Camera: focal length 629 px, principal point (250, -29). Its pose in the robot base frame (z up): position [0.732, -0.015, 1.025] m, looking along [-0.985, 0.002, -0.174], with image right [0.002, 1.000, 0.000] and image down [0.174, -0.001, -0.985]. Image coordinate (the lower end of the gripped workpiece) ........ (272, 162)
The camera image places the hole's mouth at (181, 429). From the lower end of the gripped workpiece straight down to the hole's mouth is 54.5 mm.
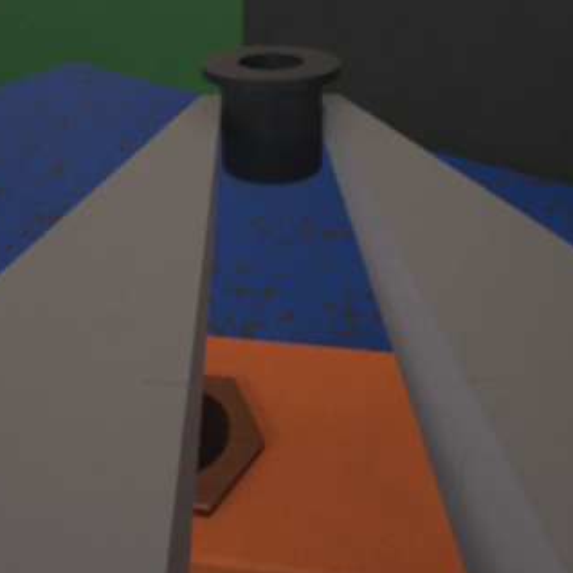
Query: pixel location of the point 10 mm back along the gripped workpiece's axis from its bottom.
(271, 111)
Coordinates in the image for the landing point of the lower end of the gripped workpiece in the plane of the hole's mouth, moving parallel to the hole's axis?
(270, 411)
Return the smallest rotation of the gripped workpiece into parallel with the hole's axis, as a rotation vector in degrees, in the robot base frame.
[-1, 4, 0]
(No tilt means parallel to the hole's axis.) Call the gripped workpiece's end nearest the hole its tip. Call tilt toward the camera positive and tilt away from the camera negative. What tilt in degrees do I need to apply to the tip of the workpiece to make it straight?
-4°
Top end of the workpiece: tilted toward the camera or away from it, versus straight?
Away
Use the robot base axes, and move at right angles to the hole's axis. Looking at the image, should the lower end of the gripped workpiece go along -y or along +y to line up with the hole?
-y
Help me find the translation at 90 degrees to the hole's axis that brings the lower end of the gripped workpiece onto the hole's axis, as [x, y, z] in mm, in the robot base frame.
[4.1, -17.7, 0.0]
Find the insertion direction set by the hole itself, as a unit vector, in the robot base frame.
[0.00, 0.00, -1.00]
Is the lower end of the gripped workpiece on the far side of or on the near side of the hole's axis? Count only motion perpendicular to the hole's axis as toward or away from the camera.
far side
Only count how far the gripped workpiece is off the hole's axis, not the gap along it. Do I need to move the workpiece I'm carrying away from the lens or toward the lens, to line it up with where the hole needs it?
I need to move it toward the lens.
